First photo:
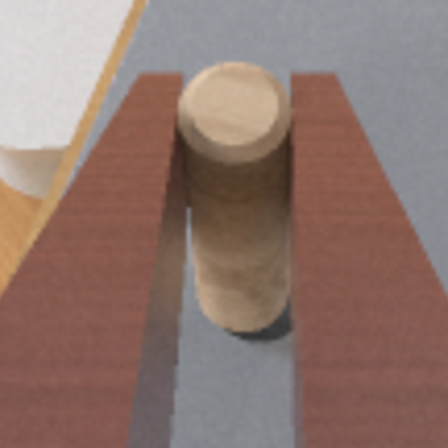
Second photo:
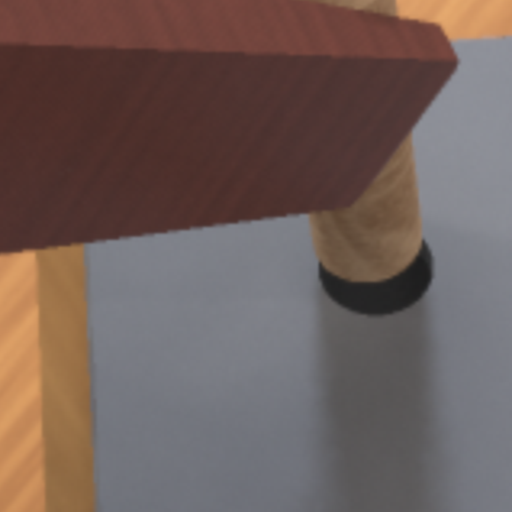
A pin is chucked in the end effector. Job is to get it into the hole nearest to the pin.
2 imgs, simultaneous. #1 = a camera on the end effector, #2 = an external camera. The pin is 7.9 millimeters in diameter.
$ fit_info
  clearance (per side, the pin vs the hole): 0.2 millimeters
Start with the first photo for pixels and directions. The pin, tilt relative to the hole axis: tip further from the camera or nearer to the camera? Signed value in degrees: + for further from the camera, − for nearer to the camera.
4
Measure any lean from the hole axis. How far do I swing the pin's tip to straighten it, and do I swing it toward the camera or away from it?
4°, toward the camera
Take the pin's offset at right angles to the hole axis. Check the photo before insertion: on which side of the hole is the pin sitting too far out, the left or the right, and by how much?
The left, 1 mm
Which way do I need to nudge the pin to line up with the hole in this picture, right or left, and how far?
Right, 1 mm
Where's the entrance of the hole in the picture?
(259,297)
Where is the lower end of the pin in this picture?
(243,291)
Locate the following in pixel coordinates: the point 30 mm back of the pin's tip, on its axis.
(235,126)
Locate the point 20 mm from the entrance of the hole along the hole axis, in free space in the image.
(258,180)
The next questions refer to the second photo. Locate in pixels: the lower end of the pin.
(368,242)
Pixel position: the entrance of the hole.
(376,267)
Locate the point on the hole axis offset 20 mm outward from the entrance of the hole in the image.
(372,99)
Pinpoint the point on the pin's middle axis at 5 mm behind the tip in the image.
(363,203)
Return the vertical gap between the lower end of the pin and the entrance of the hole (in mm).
1 mm
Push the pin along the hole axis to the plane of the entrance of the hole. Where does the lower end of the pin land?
(368,252)
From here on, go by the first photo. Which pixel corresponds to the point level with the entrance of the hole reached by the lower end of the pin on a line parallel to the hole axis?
(243,297)
